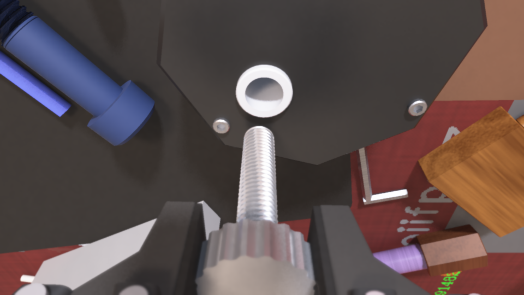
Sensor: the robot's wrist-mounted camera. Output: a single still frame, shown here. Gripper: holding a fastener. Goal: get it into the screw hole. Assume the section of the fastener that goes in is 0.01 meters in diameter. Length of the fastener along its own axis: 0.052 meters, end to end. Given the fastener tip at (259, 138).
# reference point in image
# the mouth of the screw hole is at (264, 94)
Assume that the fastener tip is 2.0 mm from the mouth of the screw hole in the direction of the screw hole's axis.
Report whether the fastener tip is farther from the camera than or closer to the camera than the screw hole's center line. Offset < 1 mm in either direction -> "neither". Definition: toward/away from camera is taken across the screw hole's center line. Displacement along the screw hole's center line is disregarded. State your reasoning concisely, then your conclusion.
Leading end at (259, 138), screw hole at (264, 94)
Gap along the axis ≈ 2.0 mm
Pushed straight in, it lands at (259, 134)
Its miss has a component of 39.7 px farther from the camera
Scale that way ≈ 2.66 px/mm
Offset = 39.7 / 2.66 = 14.9 mm
=> Farther
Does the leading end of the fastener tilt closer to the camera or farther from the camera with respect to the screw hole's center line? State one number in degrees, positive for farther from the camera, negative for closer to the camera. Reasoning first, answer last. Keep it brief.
Leading end at (259, 138)
50 mm back along its center line: (255, 281)
If it were straight, that would be at (254, 287)
The difference has a component of 6.3 px closer to the camera
At about 2.5 px/mm, that's 6.3 / 2.5 = 2.5 mm
Its tail end leans asin(2.5 / 50) = 3° that way, so its leading end points farther from the camera
=> 3
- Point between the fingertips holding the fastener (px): (256, 238)
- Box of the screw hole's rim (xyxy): [244, 77, 283, 111]
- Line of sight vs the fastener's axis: 35°
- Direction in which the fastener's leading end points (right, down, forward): [0.01, -0.59, 0.80]
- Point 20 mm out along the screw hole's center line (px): (263, 135)
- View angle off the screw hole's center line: 31°
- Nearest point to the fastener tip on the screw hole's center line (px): (264, 98)
